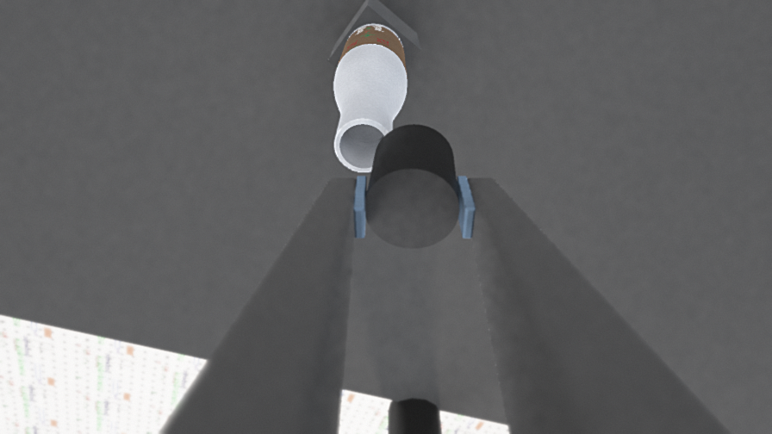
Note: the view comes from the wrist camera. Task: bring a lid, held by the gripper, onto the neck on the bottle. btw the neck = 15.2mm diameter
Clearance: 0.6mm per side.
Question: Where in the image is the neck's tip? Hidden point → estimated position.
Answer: (363, 146)
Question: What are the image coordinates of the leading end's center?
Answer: (413, 161)
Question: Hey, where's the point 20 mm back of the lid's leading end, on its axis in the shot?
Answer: (412, 202)
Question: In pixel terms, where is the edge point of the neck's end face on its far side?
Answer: (364, 172)
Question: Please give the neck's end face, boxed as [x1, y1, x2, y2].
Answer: [334, 118, 392, 172]
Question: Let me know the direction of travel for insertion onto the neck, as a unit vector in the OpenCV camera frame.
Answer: [0.00, -0.53, 0.85]
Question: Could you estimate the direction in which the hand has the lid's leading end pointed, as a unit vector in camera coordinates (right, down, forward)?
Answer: [0.07, -0.55, 0.83]
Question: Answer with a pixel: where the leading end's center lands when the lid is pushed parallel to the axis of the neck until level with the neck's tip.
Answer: (413, 158)
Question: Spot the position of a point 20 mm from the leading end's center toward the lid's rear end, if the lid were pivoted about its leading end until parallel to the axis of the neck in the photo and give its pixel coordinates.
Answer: (417, 200)
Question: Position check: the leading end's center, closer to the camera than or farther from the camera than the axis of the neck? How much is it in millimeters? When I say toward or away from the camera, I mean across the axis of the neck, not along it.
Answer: Farther, 3.3 mm
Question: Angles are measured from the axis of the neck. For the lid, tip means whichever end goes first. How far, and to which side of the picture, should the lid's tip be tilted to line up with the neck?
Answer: 4° to the left
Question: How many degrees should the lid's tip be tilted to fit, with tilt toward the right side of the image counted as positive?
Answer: -4°
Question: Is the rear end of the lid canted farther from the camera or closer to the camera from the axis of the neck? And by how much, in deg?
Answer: Farther, 1°
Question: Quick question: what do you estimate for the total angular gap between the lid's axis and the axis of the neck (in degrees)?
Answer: 4°
